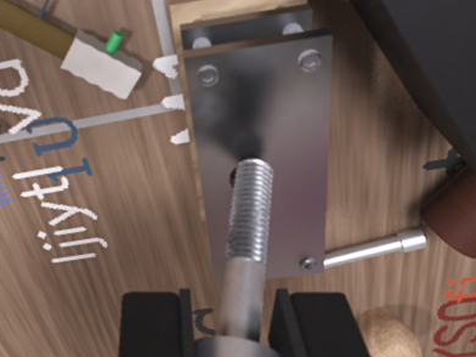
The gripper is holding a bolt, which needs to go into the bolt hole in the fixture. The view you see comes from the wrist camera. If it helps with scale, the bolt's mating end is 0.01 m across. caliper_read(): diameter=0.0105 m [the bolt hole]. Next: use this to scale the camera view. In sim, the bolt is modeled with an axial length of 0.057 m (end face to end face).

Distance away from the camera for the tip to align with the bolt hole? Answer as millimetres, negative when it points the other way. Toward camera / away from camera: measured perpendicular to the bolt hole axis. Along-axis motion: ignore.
+6.2
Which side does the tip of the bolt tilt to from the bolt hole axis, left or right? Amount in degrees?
right, 16 degrees
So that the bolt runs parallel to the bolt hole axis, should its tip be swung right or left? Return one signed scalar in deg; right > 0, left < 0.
-16
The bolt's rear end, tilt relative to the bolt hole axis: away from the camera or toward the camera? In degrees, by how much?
away, 14 degrees
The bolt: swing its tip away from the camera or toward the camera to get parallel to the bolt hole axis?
away
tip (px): (254, 169)
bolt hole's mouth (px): (247, 178)
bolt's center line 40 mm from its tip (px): (240, 308)
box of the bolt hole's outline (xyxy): [229, 163, 265, 192]
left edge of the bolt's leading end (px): (237, 170)
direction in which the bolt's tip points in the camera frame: [0.21, -0.78, 0.59]
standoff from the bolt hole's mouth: 5.1 mm
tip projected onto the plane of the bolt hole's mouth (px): (251, 159)
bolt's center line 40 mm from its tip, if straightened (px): (284, 280)
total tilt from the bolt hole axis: 21 degrees
